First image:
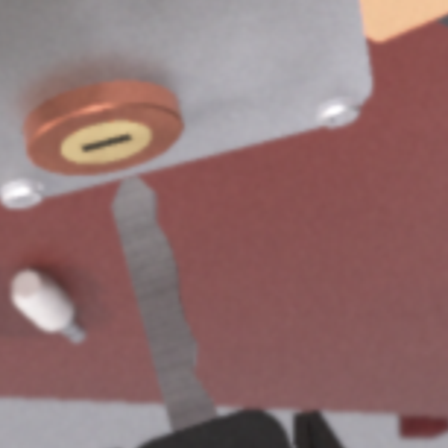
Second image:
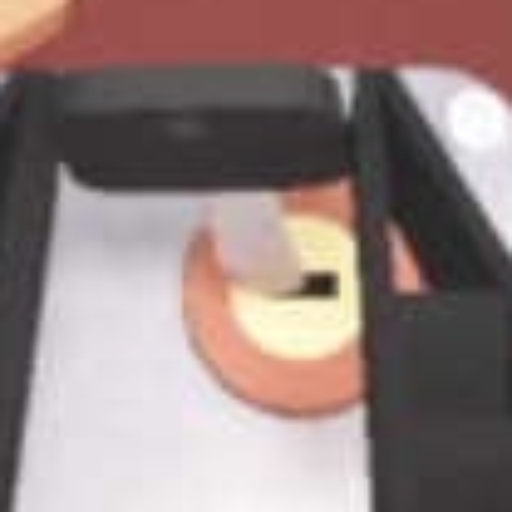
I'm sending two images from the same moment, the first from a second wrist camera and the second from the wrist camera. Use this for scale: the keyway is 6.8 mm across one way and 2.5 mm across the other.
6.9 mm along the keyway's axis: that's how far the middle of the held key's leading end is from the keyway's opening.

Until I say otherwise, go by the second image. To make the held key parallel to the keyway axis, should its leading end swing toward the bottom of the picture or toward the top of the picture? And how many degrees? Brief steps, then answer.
Leading end at (270, 285)
50 mm back along its center line: (187, 103)
If it were straight, that would be at (238, 100)
The difference has a component of 2.2 px toward the bottom of the picture
At about 14.58 px/mm, that's 2.2 / 14.58 = 0.2 mm
Its rear end leans asin(0.2 / 50) = 0° that way
=> 0 degrees
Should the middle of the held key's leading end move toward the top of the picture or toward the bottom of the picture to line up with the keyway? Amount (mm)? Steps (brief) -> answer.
Leading end at (270, 285), keyway at (301, 286)
Gap along the axis ≈ 6.9 mm
Pushed straight in, it lands at (273, 304)
Its miss has a component of 18.2 px toward the bottom of the picture
Scale that way ≈ 11.56 px/mm
Offset = 18.2 / 11.56 = 1.6 mm
=> Up, 1.6 mm
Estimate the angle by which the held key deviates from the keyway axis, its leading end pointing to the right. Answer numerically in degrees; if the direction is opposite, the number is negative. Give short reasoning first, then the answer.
Leading end at (270, 285)
50 mm back along its center line: (187, 103)
If it were straight, that would be at (238, 100)
The difference has a component of 51.3 px to the left
At about 14.91 px/mm, that's 51.3 / 14.91 = 3.4 mm
Its rear end leans asin(3.4 / 50) = 4° that way, so its leading end points to the right
=> +4
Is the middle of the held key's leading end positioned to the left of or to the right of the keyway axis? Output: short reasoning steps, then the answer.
Leading end at (270, 285), keyway at (301, 286)
Gap along the axis ≈ 6.9 mm
Pushed straight in, it lands at (273, 304)
Its miss has a component of 28.0 px to the left
Scale that way ≈ 11.34 px/mm
Offset = 28.0 / 11.34 = 2.5 mm
=> Left
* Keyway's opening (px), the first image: (106, 142)
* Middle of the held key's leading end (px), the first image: (130, 180)
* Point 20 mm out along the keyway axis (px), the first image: (133, 282)
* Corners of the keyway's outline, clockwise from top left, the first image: (79, 145), (128, 132), (132, 139), (84, 152)
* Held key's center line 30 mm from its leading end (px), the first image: (190, 397)
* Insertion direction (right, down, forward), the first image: [-0.21, -0.89, 0.40]
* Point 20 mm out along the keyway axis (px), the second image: (293, 225)
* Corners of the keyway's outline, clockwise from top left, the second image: (262, 272), (339, 271), (340, 300), (262, 300)
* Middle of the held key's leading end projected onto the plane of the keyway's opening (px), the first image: (121, 133)
